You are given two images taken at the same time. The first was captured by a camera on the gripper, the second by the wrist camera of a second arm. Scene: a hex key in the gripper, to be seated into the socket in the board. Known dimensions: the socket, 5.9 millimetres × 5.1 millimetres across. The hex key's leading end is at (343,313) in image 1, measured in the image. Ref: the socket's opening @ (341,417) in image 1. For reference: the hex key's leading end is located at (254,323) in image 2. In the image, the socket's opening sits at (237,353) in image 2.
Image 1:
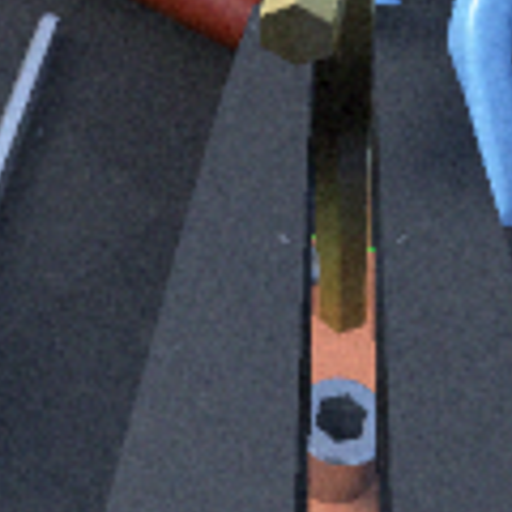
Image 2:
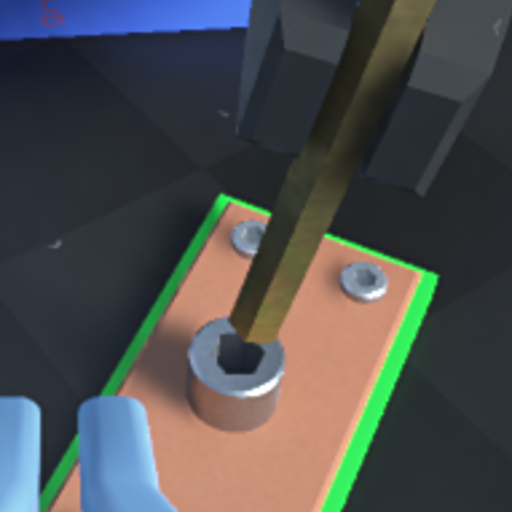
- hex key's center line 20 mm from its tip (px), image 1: (343,177)
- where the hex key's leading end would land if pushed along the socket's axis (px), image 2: (243,389)
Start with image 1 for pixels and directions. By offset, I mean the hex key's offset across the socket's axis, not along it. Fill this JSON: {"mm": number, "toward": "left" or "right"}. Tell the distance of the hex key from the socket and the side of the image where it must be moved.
{"mm": 2, "toward": "right"}
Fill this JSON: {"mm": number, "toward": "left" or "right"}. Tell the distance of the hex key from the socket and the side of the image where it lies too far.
{"mm": 2, "toward": "left"}
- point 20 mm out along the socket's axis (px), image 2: (255,231)
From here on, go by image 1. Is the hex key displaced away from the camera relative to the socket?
Yes
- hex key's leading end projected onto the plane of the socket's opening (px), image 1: (327,381)
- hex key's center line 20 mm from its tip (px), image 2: (313,190)
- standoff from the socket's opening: 12 mm
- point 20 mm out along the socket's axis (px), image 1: (373,295)
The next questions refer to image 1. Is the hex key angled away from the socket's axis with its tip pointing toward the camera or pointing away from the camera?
away
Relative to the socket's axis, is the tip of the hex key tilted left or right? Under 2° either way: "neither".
right
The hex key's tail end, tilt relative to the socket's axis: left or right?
left
